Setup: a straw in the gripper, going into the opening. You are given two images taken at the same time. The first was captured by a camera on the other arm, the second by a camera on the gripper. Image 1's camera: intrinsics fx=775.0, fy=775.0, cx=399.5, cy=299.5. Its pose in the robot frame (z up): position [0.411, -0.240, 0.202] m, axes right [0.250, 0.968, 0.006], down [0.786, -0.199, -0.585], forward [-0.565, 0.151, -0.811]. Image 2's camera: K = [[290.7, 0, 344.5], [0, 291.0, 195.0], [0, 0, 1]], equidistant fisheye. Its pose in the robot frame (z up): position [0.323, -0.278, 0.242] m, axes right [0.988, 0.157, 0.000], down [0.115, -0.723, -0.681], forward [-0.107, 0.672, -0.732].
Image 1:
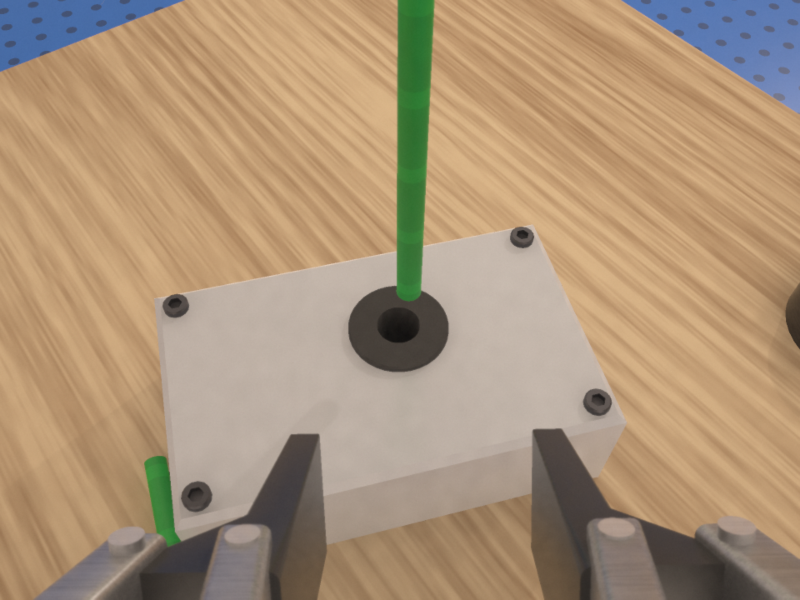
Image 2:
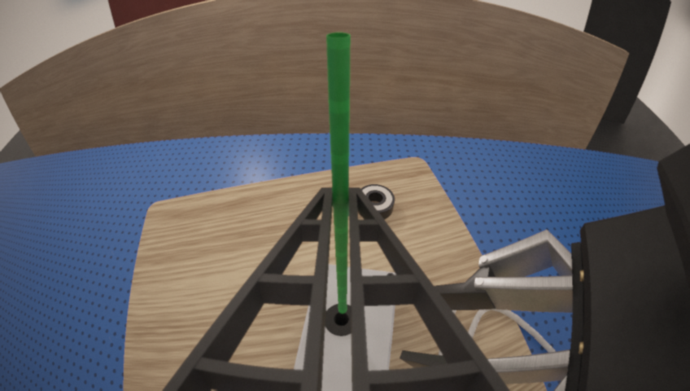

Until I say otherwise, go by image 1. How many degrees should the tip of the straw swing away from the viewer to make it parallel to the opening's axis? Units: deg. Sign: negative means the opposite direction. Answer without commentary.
0.0
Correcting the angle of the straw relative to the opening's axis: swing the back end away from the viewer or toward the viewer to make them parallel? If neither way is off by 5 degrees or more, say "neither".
neither
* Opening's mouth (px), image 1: (398, 324)
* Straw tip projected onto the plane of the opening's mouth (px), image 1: (407, 325)
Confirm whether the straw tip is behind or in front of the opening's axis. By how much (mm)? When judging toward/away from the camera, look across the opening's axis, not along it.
0.0 mm
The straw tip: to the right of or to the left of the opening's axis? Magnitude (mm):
Right, 2.3 mm
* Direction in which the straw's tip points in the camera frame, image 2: [0.00, 0.68, 0.73]
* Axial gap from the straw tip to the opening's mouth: 13.9 mm
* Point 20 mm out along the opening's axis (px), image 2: (341, 309)
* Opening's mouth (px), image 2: (341, 319)
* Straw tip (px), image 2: (342, 309)
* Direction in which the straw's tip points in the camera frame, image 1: [-0.01, 0.58, 0.81]
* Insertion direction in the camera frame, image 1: [-0.01, 0.58, 0.81]
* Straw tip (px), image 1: (408, 291)
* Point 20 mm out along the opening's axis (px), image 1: (398, 274)
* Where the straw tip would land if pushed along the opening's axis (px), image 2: (342, 316)
